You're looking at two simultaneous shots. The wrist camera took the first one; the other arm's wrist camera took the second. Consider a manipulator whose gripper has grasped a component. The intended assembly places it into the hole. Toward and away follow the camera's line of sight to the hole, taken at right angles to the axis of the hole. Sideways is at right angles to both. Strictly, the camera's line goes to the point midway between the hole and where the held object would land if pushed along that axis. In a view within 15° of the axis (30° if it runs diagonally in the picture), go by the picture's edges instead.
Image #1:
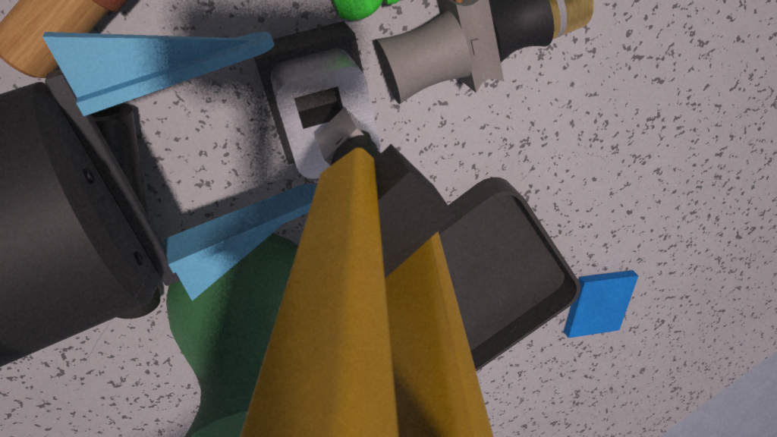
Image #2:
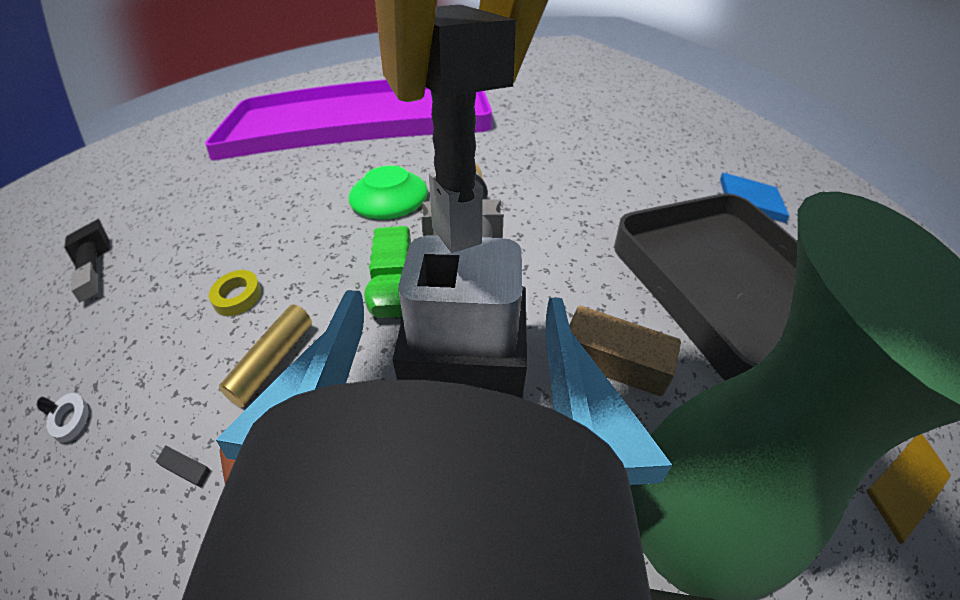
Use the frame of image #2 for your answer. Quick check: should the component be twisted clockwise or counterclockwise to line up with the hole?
clockwise
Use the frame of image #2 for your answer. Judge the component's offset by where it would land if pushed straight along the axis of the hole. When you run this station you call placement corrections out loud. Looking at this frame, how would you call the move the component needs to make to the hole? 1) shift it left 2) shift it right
1
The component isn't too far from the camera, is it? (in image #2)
Yes, it is.
